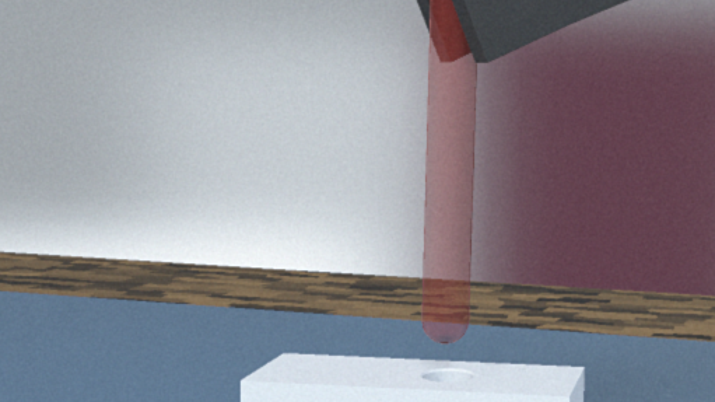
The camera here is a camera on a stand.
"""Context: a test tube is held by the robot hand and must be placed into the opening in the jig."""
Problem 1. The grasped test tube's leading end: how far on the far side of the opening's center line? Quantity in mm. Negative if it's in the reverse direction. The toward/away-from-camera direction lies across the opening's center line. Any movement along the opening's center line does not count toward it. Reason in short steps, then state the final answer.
Bottom at (444, 342), opening at (448, 375)
Gap along the axis ≈ 5.3 mm
Pushed straight in, it lands at (444, 370)
Its miss has a component of 4.8 px away from the camera
Scale that way ≈ 1.29 px/mm
Offset = 4.8 / 1.29 = 3.7 mm
=> 3.7
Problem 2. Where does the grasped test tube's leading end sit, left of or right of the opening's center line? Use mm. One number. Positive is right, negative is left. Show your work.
Bottom at (444, 342), opening at (448, 375)
Gap along the axis ≈ 5.3 mm
Pushed straight in, it lands at (444, 370)
Its miss has a component of 3.4 px left
Scale that way ≈ 5.35 px/mm
Offset = 3.4 / 5.35 = 0.6 mm
=> -0.6
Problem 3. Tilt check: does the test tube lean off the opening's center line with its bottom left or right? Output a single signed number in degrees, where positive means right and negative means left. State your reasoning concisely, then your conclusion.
Bottom at (444, 342)
50 mm back along its center line: (452, 76)
If it were straight, that would be at (445, 76)
The difference has a component of 6.7 px right
At about 5.47 px/mm, that's 6.7 / 5.47 = 1.2 mm
Its top leans asin(1.2 / 50) = 1° that way, so its bottom points left
=> -1
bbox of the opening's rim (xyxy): [422, 369, 473, 381]
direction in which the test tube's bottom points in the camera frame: [-0.04, 0.99, 0.13]
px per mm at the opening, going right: 5.4
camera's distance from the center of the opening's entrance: 23.8 cm
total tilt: 2°
